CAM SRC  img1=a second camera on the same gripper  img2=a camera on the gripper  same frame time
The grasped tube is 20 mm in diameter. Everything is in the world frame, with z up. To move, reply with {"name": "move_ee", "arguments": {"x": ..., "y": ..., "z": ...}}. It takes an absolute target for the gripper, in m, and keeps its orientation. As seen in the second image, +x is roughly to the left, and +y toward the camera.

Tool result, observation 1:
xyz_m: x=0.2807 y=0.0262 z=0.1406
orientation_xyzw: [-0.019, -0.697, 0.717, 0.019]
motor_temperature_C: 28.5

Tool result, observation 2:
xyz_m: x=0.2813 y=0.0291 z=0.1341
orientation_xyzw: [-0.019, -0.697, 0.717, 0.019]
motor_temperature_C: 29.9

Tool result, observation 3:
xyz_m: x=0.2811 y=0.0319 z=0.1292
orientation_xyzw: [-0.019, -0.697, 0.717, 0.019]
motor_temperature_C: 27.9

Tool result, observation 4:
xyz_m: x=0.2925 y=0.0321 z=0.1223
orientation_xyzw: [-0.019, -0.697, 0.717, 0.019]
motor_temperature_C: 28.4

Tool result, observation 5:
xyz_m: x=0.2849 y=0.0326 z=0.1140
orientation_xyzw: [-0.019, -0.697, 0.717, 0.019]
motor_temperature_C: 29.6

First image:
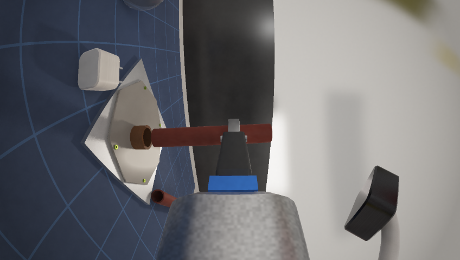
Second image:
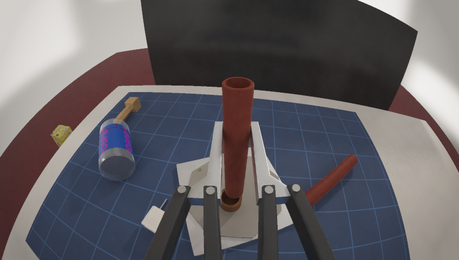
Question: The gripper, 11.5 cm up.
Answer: {"name": "move_ee", "arguments": {"x": 0.2849, "y": 0.0326, "z": 0.2290}}
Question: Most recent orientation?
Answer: [-0.019, -0.697, 0.717, 0.019]
